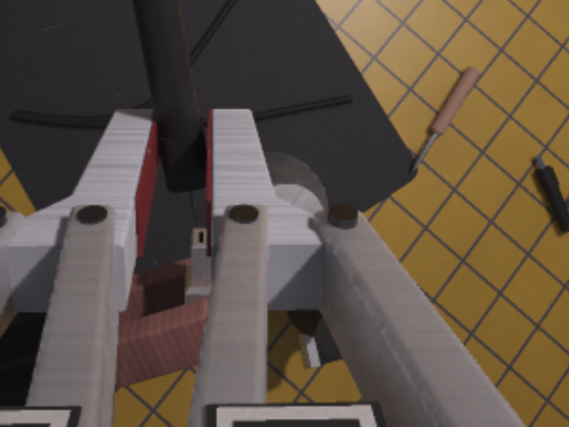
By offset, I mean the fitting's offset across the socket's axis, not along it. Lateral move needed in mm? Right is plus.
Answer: 1.2 mm
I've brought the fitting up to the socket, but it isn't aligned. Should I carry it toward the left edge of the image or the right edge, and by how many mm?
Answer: The right edge, 1.2 mm
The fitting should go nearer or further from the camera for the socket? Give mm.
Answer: Further, 2.4 mm.
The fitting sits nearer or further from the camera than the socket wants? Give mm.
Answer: Nearer, 2.4 mm.
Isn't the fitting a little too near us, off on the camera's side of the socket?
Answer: Yes
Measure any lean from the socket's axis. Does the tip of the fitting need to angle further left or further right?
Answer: Further left
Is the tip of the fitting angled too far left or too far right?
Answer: Too far right
